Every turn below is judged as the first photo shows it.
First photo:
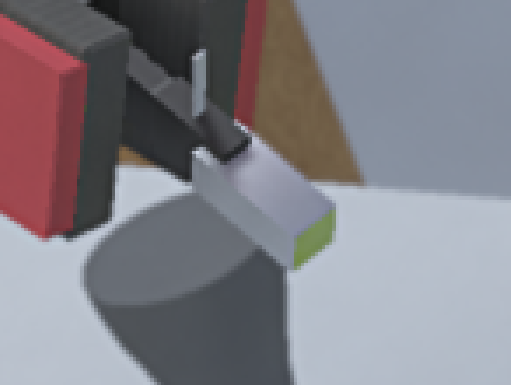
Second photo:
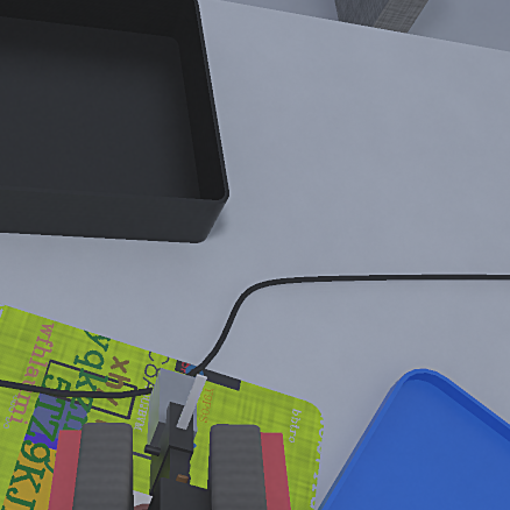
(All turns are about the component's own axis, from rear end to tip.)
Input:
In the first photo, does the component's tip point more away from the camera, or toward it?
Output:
Toward
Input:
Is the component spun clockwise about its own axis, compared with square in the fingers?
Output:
No
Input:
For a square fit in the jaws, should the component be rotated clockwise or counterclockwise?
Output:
Clockwise
